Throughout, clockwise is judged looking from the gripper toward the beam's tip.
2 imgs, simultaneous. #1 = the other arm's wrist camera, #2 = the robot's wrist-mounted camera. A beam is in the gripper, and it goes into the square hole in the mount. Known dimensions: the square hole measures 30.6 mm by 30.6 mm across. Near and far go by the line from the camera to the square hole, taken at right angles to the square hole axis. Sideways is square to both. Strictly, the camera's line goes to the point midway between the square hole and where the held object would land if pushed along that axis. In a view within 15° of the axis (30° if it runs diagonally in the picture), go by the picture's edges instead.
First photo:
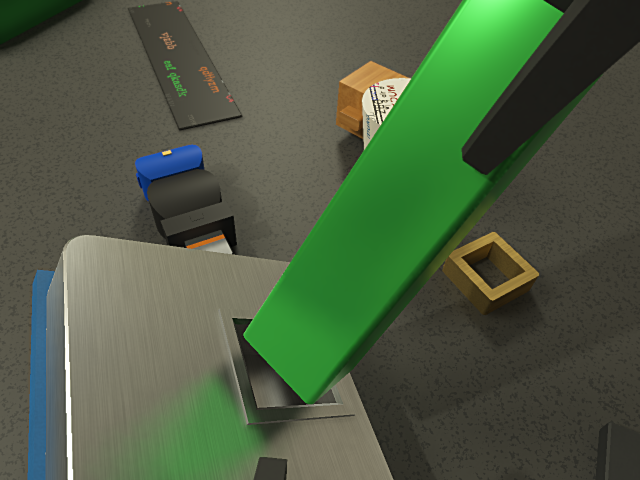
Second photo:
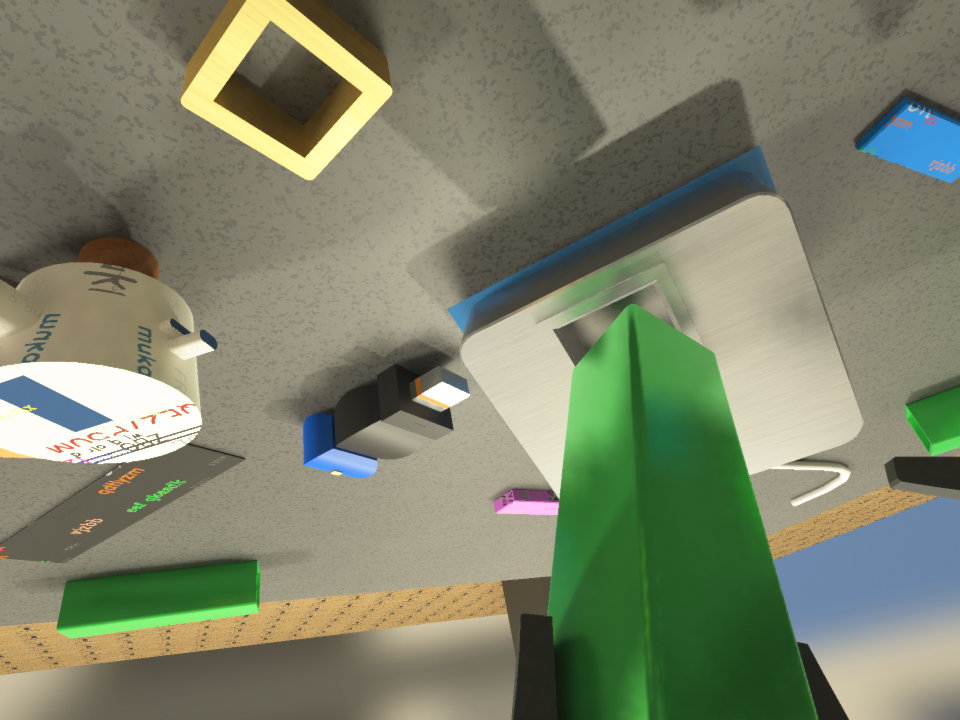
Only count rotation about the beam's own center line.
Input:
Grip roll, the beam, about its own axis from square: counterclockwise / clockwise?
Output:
Clockwise
